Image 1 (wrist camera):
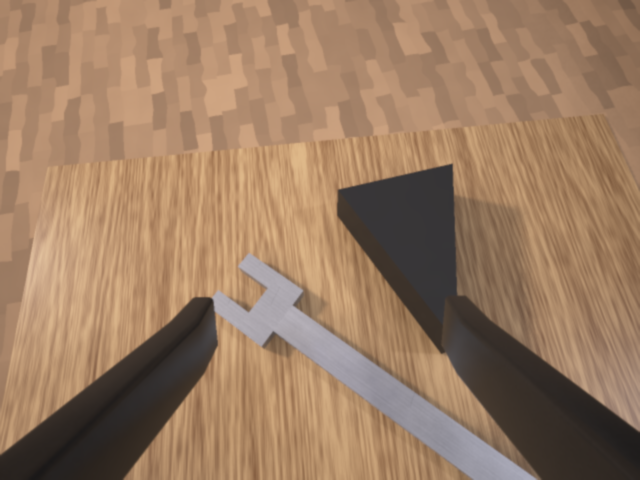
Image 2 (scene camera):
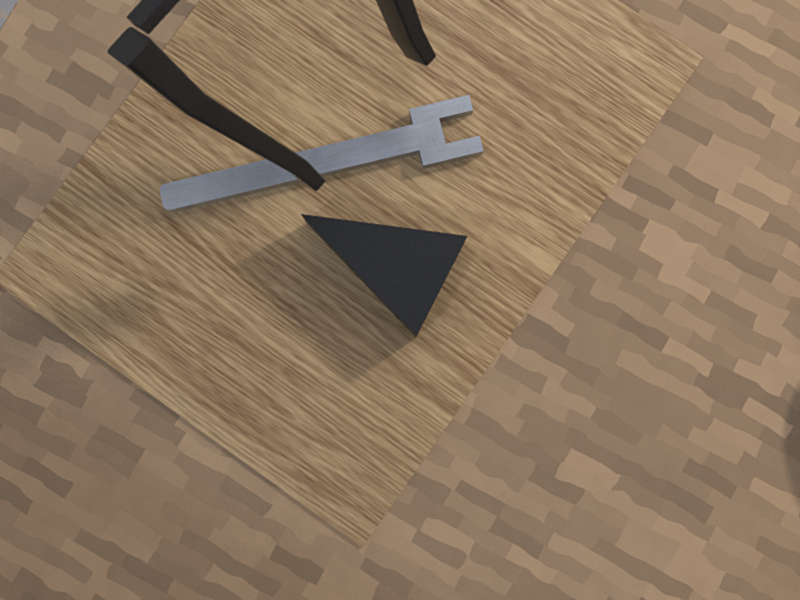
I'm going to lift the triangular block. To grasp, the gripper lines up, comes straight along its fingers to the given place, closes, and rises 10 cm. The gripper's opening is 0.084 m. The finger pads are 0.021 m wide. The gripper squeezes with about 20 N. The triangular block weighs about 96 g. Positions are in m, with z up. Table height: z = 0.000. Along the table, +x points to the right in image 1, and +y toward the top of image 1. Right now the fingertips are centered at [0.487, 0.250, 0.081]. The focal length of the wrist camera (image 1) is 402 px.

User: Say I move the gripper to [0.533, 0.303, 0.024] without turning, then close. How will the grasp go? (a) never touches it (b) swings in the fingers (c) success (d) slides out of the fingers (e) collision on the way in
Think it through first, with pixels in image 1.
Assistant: Open fingertips: [335, 244] and [489, 242]
Their height above the table: 0.024 m
Way in: clear.
The fingers overlap it by 0.020 m from their tips.
Width at the pads: 0.046 m
Once gripped, the pads press on it about 20° from head-on.
Weight: about 96 g
Center of mass: [409, 238]
The pads can hold that.
Answer: c
